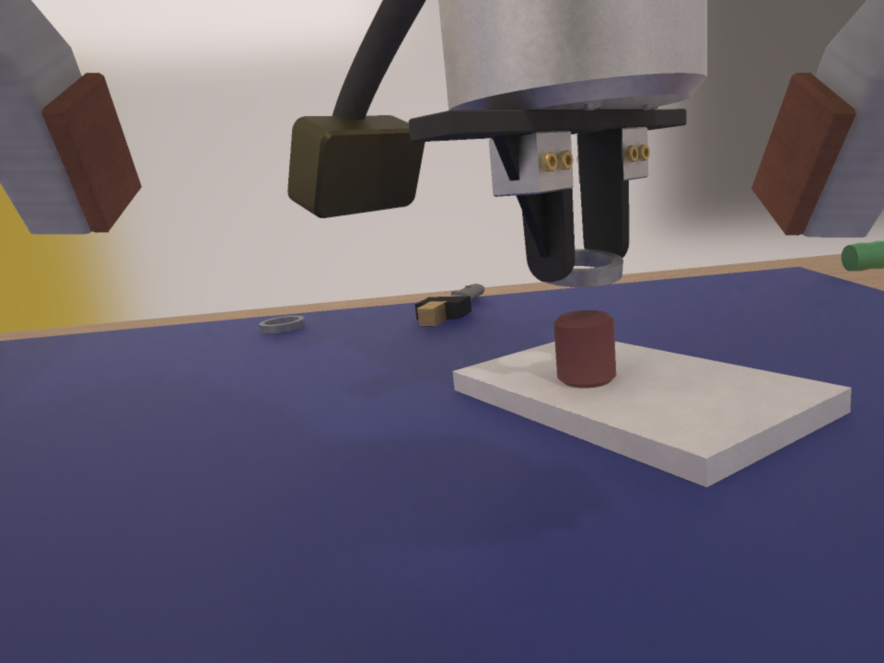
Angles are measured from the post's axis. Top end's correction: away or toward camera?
away

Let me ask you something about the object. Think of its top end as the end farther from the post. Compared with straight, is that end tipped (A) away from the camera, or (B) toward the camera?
B

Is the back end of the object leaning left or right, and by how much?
Right, 5°

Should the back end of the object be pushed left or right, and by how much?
Left, 5°

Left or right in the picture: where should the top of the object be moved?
Left

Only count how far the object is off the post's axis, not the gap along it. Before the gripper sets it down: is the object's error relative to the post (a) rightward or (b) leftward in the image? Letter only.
b

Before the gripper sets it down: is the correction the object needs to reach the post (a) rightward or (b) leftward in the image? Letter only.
a
